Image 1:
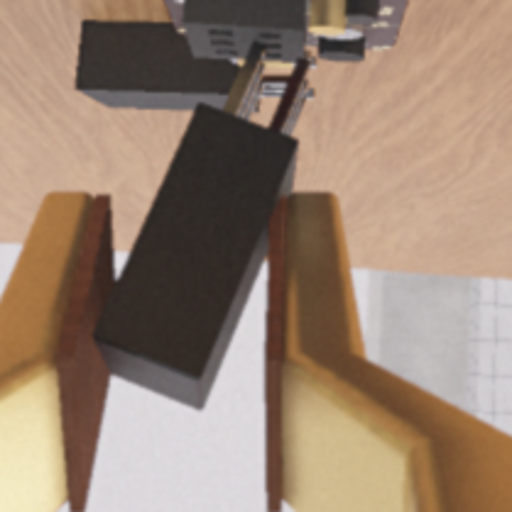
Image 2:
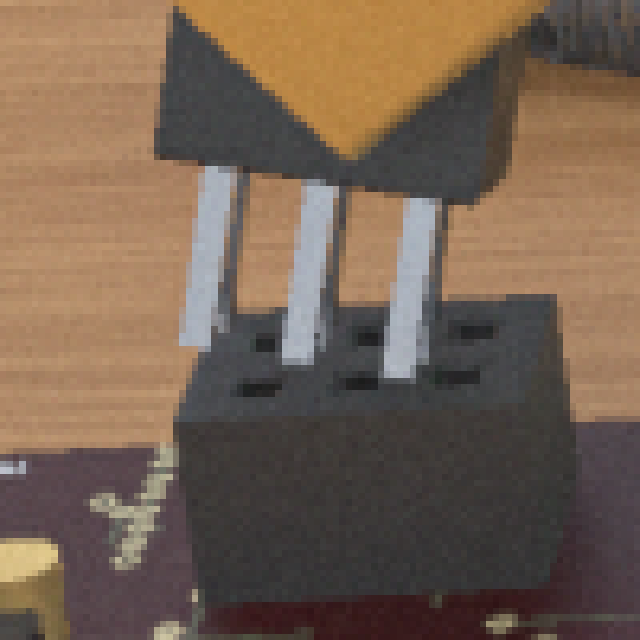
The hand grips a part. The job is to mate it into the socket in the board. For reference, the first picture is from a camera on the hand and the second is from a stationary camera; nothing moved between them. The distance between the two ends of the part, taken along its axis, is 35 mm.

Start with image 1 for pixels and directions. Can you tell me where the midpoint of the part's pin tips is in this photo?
(280, 71)

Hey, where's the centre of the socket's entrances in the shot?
(246, 44)

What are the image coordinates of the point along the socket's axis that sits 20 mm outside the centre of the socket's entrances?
(230, 229)

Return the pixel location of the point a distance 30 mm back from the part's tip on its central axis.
(170, 326)

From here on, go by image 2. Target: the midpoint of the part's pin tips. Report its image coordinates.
(306, 351)

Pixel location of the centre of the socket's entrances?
(366, 356)

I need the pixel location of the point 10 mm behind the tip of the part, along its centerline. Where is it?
(334, 156)

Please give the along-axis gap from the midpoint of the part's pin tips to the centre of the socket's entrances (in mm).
2.4 mm

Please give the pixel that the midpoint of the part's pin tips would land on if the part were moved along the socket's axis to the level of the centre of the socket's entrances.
(312, 393)

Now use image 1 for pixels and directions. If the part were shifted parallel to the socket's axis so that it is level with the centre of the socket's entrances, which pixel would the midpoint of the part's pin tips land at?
(282, 50)

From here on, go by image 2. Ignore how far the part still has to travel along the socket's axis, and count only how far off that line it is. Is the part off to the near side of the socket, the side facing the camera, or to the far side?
near

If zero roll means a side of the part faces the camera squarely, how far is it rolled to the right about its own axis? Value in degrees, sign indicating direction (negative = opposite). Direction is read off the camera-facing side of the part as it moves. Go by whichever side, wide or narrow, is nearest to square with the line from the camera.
-8

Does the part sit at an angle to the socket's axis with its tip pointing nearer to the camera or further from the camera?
Nearer

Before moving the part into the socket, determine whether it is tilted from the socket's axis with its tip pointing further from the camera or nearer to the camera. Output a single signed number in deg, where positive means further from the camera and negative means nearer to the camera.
-15

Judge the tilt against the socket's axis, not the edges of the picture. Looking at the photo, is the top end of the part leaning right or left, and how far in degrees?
Right, 16°

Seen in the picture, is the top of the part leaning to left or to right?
right

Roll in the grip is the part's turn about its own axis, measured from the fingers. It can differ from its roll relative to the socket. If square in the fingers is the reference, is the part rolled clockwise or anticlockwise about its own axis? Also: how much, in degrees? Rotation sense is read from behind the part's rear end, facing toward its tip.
Clockwise, 3°

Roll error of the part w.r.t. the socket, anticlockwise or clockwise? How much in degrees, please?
0°

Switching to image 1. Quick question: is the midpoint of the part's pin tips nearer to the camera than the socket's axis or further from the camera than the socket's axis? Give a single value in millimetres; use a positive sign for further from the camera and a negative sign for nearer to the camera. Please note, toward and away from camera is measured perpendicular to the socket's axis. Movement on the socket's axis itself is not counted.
2.0

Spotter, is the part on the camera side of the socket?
No

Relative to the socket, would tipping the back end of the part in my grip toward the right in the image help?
Yes

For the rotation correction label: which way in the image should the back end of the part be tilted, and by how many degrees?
Right, 18°
